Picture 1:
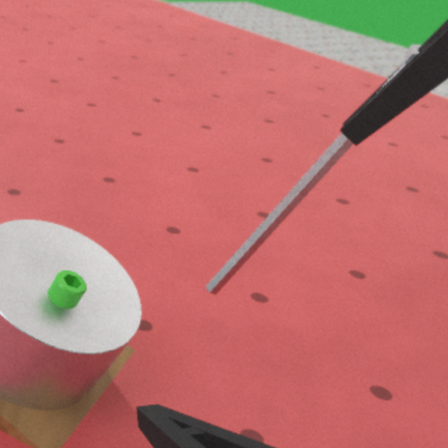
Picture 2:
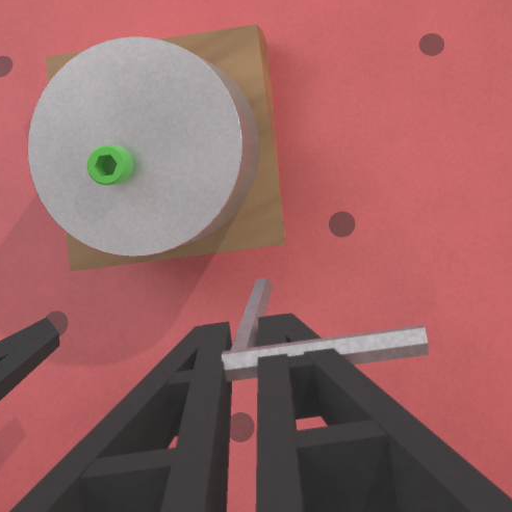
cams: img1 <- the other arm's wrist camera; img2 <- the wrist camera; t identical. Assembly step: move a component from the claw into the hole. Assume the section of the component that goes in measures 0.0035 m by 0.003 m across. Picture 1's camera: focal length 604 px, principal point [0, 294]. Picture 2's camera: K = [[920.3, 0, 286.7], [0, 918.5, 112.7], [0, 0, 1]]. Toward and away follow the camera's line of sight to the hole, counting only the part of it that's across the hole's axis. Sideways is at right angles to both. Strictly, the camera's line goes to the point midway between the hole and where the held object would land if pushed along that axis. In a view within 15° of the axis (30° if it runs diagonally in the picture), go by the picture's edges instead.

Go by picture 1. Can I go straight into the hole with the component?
No. Tilt the component's tail end 5° closer to the camera, pivoting on its leading end. Move the component 26.5 mm left and 25.2 mm closer to the camera. Then slide it straight in.
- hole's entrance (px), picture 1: [72, 281]
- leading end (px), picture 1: [210, 290]
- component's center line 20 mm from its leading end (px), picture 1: [266, 227]
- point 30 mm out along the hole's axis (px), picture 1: [138, 173]
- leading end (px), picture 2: [262, 286]
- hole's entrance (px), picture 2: [105, 165]
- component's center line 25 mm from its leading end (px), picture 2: [255, 311]
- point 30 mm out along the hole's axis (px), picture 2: [44, 165]
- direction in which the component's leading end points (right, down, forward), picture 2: [0.02, 0.04, 1.00]
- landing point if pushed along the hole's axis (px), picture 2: [264, 285]
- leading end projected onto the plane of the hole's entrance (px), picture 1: [205, 296]
